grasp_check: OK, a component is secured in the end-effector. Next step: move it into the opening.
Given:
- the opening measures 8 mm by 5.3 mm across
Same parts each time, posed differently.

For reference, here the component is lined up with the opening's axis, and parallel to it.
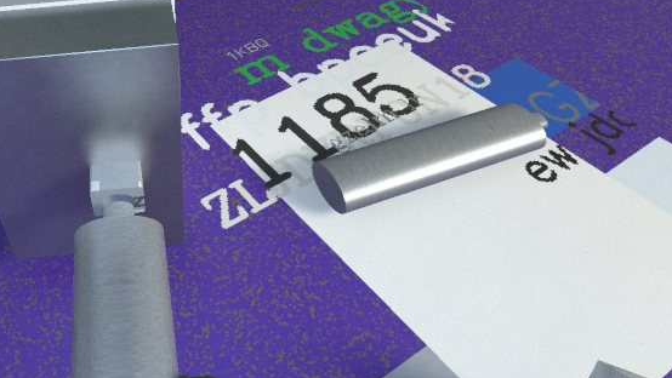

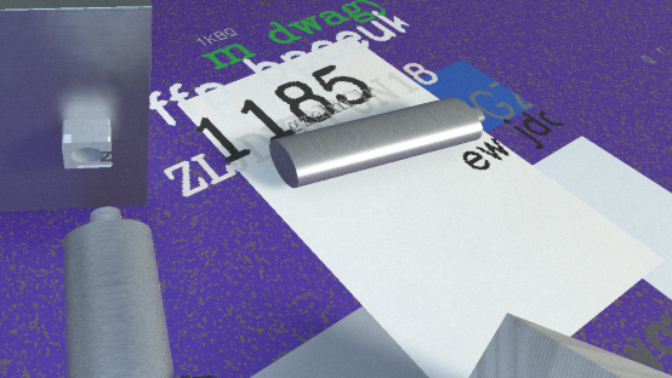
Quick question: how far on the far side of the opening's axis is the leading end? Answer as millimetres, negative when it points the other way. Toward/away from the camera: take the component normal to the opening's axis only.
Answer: 2.0
